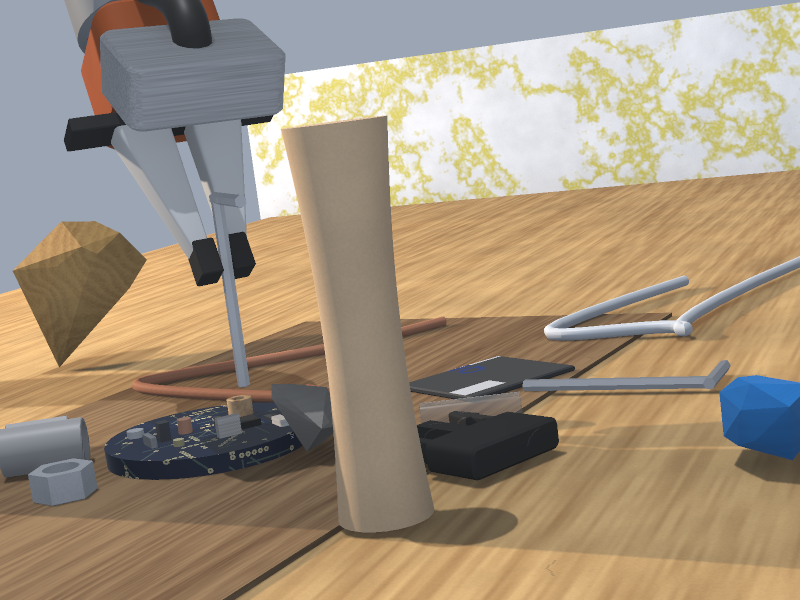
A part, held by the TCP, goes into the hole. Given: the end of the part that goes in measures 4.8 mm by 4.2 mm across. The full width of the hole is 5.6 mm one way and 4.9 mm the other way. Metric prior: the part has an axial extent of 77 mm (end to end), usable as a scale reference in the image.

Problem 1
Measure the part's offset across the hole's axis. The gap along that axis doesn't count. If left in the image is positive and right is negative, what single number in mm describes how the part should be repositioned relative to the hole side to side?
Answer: +2.7 mm
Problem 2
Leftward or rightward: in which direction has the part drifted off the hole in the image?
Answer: Rightward
